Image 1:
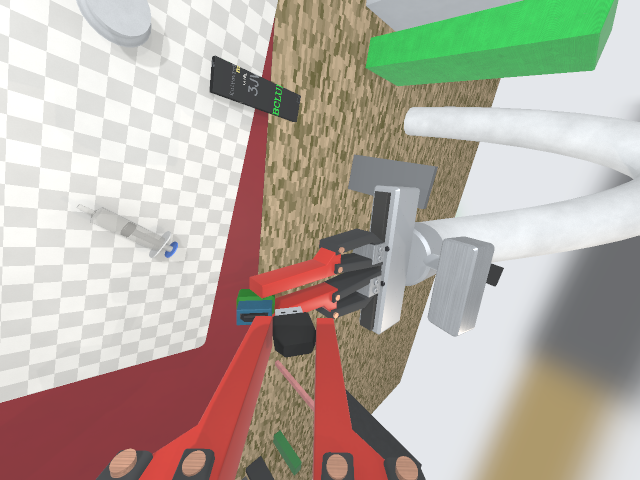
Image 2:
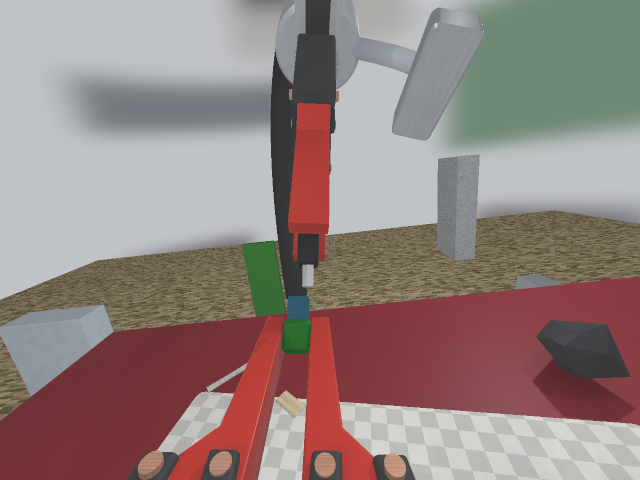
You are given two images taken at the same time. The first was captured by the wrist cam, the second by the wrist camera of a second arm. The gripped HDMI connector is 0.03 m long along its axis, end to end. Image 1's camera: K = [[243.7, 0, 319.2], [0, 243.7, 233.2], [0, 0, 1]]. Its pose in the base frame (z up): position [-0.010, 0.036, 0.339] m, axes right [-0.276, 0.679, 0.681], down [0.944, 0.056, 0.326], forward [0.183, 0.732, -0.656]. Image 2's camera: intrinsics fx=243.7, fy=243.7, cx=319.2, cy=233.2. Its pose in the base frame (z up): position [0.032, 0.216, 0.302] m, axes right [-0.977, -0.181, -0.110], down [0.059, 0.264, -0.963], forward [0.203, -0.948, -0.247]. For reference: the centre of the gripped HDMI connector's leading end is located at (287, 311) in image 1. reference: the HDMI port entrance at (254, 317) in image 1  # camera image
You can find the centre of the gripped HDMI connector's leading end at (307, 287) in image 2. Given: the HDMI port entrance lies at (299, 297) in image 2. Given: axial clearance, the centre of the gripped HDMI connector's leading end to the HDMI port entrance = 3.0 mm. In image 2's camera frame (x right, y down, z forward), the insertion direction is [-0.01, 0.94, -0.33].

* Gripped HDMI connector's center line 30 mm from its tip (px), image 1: (298, 349)
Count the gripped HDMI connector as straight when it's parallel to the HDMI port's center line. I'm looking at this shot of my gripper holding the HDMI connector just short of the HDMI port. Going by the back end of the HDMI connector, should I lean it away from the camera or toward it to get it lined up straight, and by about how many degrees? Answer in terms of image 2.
Away from the camera, 6°
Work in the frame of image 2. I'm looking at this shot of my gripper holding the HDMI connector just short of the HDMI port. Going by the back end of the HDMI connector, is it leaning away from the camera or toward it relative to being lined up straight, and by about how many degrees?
Toward the camera, 6°
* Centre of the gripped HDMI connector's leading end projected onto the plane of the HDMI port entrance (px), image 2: (307, 294)
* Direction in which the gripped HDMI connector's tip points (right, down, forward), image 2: [0.00, 0.97, -0.24]
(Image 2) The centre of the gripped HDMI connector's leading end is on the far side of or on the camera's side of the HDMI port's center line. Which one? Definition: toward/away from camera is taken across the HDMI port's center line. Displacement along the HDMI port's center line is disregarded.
Camera's side
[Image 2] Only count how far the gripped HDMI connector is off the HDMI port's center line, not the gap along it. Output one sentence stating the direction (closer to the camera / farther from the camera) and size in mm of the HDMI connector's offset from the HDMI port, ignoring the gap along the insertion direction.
The HDMI connector is 18.1 mm closer to the camera.
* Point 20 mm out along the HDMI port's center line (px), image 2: (301, 258)
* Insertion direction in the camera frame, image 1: [-0.18, -0.24, 0.96]
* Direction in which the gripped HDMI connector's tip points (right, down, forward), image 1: [-0.27, -0.25, 0.93]
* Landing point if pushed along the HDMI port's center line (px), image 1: (287, 308)
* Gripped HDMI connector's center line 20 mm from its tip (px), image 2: (308, 241)
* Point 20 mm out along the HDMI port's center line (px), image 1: (250, 341)
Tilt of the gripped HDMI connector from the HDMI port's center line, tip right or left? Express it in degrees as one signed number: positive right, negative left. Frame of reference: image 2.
1
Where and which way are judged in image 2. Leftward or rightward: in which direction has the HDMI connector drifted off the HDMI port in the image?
Rightward
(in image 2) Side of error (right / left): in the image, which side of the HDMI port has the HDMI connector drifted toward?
Right
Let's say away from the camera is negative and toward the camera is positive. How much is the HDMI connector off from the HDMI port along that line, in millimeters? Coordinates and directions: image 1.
+4.8 mm
